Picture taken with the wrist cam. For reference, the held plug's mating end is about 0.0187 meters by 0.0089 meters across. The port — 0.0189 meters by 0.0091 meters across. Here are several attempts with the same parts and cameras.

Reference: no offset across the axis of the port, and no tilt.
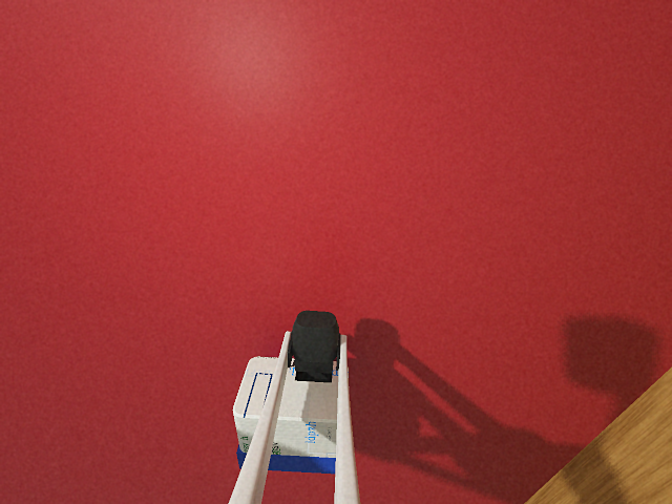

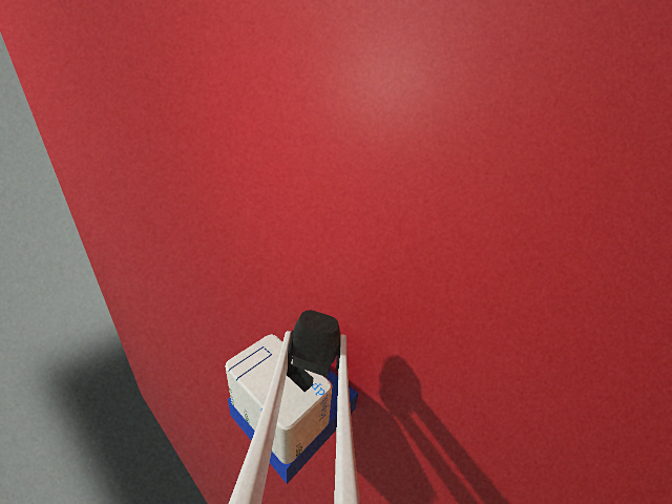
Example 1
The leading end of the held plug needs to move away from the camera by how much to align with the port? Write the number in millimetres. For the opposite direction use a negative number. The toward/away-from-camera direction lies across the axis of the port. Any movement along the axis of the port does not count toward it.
3.0

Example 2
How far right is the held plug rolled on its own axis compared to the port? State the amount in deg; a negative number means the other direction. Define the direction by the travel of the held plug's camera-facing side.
26

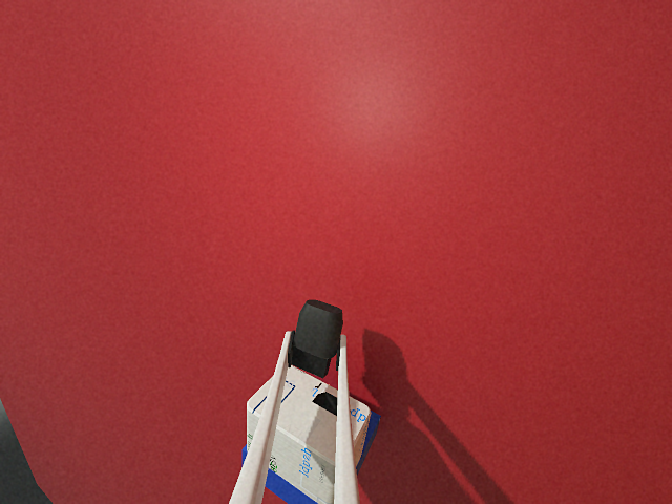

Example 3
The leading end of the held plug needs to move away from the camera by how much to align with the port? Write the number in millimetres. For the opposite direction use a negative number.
-6.5

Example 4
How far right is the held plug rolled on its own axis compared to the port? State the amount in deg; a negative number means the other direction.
5

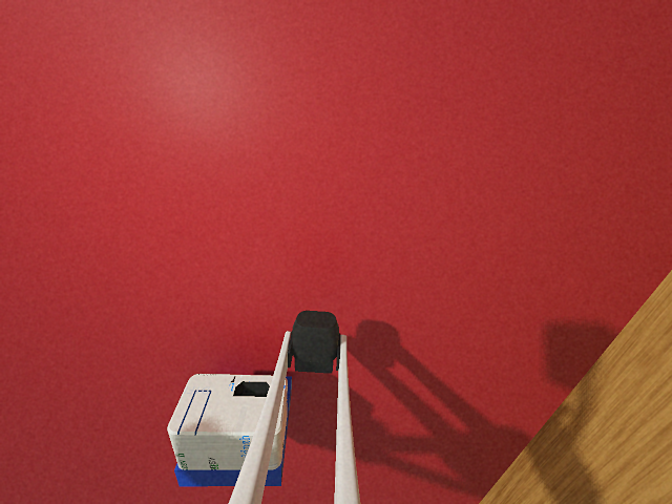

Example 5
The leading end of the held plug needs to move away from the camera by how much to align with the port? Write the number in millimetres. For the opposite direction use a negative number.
6.1

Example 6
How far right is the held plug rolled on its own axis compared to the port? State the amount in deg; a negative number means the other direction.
-3

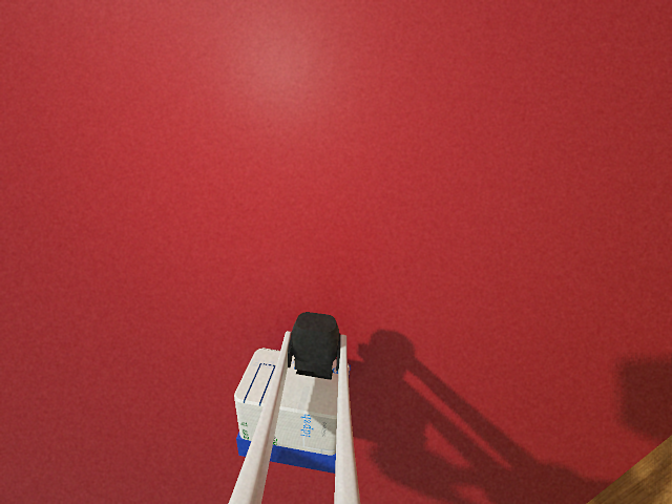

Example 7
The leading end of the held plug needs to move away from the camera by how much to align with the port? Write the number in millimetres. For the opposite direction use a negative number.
3.1

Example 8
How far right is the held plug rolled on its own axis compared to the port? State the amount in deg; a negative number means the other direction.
3

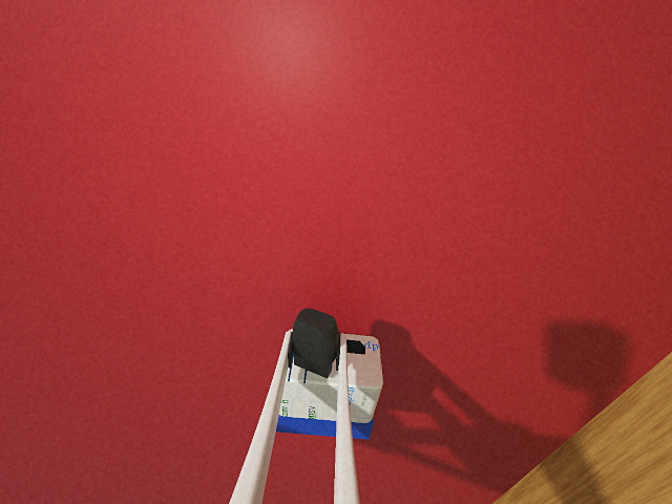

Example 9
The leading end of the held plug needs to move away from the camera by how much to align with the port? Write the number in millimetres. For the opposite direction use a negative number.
17.0

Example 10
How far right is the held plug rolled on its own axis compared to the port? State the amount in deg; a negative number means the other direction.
-21

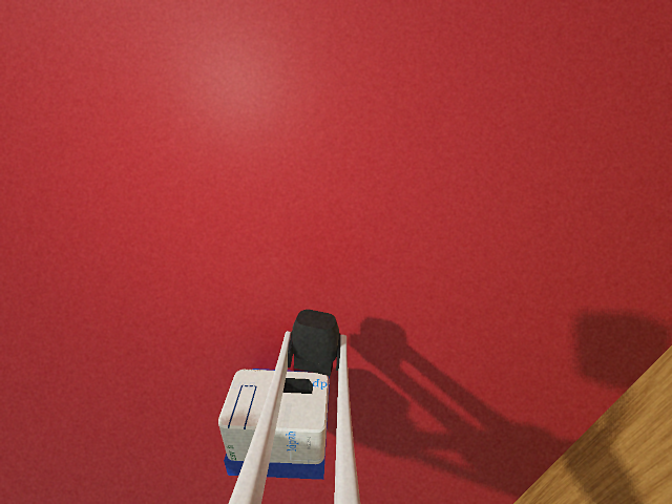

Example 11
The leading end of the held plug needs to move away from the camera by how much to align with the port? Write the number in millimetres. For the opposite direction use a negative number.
4.4

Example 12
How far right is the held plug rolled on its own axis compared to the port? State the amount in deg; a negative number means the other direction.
-11

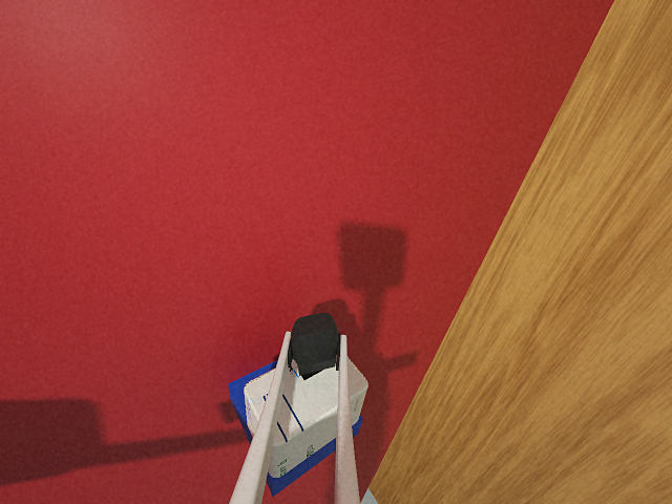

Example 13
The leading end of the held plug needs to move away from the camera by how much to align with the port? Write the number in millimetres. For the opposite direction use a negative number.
0.1

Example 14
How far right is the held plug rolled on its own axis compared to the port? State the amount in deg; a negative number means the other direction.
-19
